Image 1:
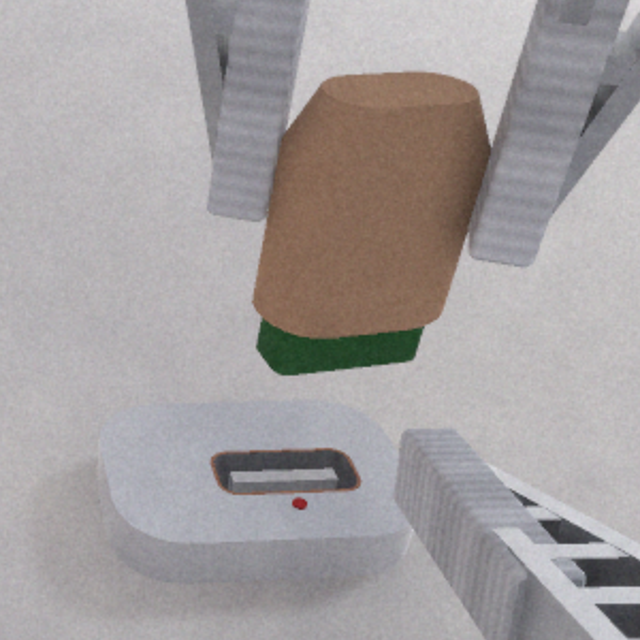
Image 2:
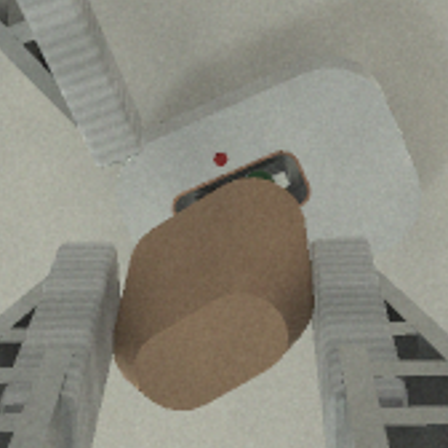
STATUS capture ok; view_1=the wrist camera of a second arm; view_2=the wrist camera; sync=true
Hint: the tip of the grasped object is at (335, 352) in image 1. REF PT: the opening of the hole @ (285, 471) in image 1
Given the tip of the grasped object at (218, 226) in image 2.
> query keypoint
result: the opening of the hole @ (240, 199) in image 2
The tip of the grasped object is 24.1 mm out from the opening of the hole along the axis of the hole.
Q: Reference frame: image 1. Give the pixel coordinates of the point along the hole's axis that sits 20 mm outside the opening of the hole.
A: (312, 351)
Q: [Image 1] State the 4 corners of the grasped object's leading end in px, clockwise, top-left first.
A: (250, 343), (389, 328), (420, 361), (276, 378)
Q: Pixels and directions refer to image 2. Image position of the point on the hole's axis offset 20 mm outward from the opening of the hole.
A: (240, 256)
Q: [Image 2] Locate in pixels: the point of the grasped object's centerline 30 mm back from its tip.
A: (210, 343)
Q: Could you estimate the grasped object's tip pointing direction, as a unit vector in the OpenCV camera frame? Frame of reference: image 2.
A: [0.01, -0.41, 0.91]
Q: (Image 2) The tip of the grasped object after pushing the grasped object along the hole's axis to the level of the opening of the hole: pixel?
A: (222, 162)
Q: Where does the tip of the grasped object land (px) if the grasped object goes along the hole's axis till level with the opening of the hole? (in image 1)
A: (298, 502)
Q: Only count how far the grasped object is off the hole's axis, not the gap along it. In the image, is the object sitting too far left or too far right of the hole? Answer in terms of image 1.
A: Right
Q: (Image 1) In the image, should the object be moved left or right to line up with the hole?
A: Left
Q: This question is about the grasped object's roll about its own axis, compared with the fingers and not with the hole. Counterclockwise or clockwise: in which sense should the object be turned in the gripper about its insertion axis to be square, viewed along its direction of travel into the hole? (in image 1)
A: Clockwise
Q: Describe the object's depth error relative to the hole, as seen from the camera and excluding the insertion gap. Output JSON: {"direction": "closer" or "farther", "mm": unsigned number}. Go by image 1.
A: {"direction": "closer", "mm": 5.9}
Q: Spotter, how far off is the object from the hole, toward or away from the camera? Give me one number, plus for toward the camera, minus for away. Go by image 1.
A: +5.9 mm
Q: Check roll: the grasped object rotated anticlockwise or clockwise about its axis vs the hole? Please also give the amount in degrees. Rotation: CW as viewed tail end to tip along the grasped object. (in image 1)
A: anticlockwise, 8°
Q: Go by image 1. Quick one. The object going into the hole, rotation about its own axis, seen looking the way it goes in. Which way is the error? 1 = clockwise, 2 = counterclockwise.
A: 2
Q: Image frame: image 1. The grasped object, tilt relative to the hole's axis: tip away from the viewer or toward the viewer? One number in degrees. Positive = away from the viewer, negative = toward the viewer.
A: 0
